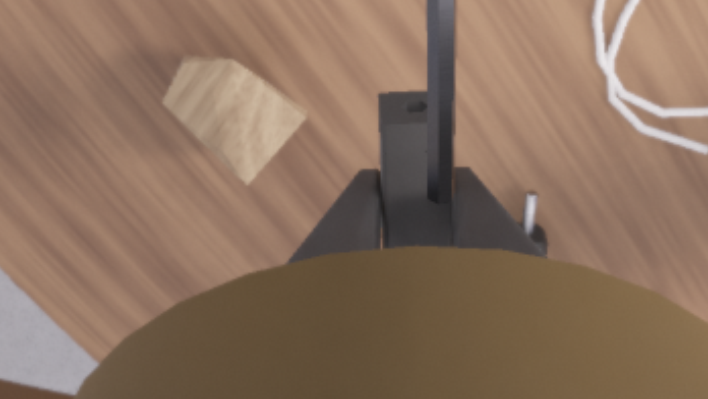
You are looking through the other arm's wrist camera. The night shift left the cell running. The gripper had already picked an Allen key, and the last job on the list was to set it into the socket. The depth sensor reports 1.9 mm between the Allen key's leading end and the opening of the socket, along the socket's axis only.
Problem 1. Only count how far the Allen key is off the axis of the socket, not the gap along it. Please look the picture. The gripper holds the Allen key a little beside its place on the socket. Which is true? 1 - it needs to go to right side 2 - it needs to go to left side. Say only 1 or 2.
2
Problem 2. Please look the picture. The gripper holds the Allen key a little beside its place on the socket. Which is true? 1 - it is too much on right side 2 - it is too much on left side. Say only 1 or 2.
1
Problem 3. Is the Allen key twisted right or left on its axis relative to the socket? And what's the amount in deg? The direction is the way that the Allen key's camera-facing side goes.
Hard to tell from this view: probably between 14° left and 20° right. I'd look again from closer, or from another side.
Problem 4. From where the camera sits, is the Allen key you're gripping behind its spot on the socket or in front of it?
In front
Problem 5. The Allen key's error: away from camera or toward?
Toward the camera.
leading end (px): [440, 197]
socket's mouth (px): [415, 106]
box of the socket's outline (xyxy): [402, 100, 427, 112]
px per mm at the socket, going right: 5.6
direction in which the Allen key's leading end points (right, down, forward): [0.01, 0.87, 0.49]
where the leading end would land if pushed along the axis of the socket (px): [440, 207]
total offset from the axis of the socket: 0.031 m
